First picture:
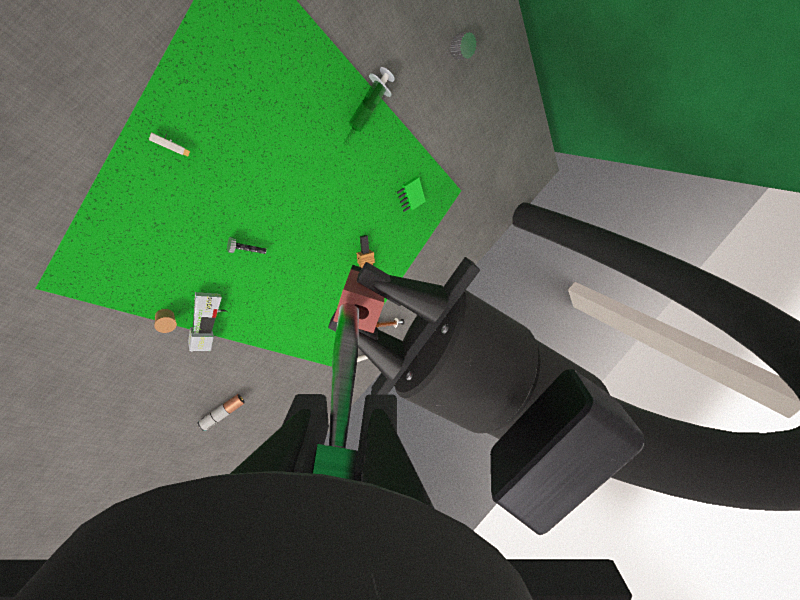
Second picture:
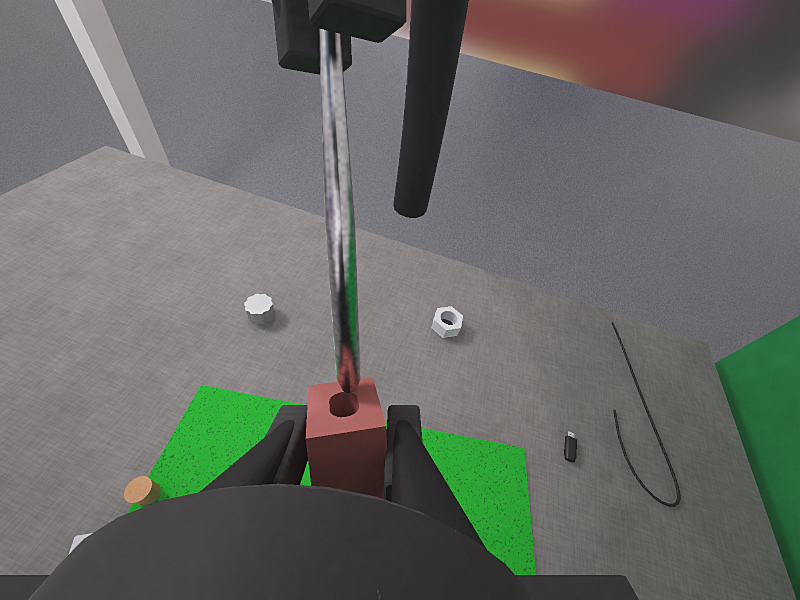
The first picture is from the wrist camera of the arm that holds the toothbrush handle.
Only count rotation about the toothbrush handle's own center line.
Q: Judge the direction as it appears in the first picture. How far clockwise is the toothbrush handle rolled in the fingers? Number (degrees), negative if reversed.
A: +18
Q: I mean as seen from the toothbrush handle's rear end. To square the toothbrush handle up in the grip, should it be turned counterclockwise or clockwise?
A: counterclockwise
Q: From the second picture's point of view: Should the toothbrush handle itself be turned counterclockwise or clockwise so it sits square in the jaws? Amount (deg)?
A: 18 deg counterclockwise
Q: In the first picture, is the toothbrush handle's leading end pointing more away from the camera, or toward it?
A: away
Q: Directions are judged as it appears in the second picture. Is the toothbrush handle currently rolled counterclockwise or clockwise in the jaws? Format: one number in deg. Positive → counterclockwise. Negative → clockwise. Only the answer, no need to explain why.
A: -18
